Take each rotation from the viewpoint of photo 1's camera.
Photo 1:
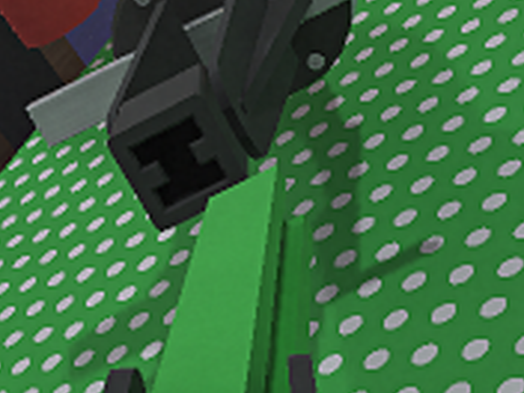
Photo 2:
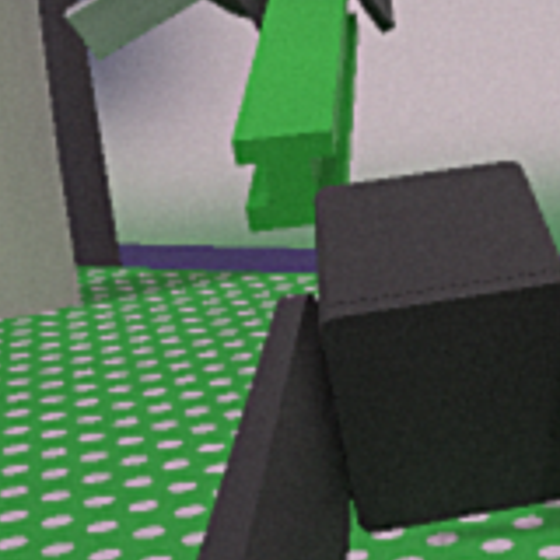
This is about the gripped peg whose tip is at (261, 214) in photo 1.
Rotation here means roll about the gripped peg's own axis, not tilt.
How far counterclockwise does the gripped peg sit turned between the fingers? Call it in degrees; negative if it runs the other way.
23.7
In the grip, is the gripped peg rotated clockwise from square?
no
